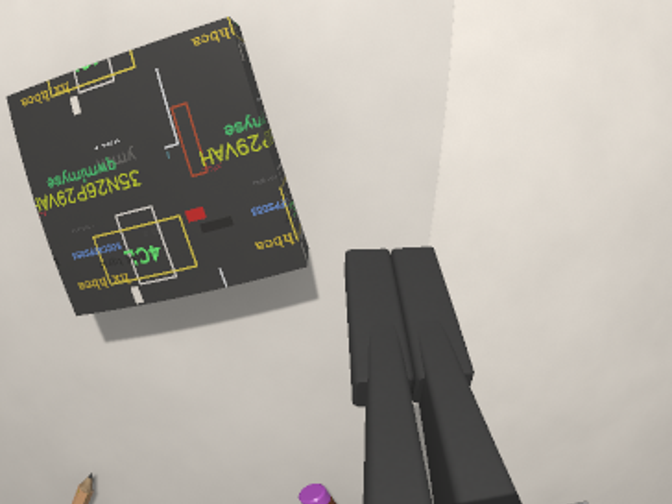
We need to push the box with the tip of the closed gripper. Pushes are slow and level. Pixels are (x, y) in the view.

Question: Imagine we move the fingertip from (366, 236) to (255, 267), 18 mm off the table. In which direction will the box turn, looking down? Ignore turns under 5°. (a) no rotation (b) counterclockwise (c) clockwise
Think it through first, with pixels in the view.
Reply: In the view, it goes mostly left.
The center of mass is at (150, 176). Projected to the push's height, it's at (146, 178).
The push's line passes below the center of mass.
Pushing left, below the center of mass, turns it clockwise.
Answer: c
